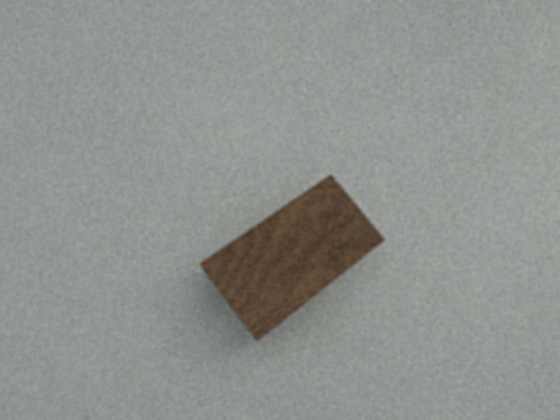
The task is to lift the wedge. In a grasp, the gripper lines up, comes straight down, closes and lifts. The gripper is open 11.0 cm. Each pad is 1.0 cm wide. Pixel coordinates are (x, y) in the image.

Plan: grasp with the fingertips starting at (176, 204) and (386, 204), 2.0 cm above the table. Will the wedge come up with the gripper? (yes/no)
no
